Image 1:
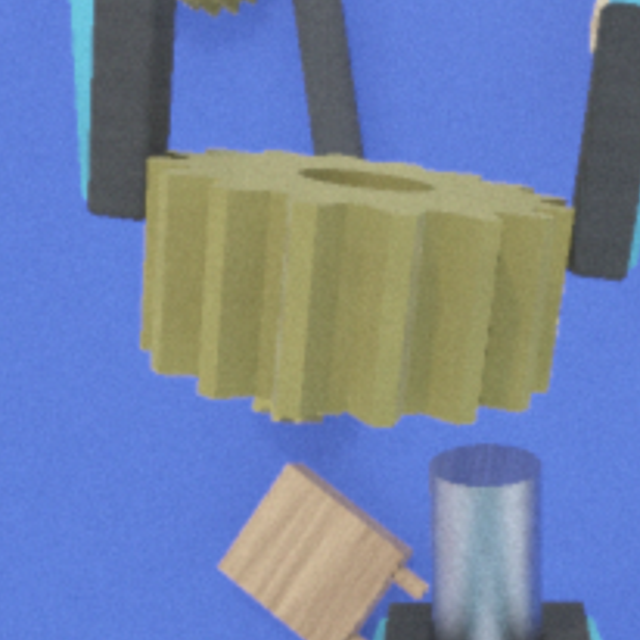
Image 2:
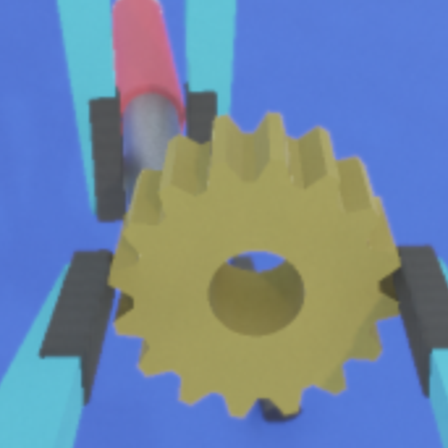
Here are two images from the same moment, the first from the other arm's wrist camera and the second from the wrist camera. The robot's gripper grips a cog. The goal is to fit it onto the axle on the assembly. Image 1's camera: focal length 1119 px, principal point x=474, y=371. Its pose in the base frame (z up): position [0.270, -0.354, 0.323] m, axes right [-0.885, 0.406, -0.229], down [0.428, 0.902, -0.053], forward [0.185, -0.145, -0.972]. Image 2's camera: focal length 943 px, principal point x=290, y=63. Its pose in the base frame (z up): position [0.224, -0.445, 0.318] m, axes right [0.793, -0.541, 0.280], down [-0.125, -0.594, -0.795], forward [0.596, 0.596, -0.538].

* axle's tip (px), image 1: x=485, y=464
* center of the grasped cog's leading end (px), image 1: x=349, y=358
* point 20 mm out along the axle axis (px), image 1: x=484, y=268
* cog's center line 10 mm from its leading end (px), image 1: x=359, y=253
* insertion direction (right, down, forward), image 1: [0.01, 0.95, 0.30]
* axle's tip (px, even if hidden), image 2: x=163, y=226
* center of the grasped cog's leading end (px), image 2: x=255, y=233
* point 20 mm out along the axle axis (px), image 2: x=171, y=288
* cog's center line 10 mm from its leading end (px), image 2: x=255, y=267
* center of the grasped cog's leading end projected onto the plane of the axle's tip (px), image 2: x=243, y=199
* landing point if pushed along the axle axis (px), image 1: x=355, y=479
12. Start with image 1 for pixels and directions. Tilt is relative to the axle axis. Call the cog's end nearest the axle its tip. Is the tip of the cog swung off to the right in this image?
No.
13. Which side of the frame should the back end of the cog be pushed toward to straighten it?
Left
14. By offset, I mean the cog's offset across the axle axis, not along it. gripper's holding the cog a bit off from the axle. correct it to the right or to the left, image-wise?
to the right
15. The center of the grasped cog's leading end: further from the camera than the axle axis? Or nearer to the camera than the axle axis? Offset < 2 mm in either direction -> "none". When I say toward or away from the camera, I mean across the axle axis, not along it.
nearer
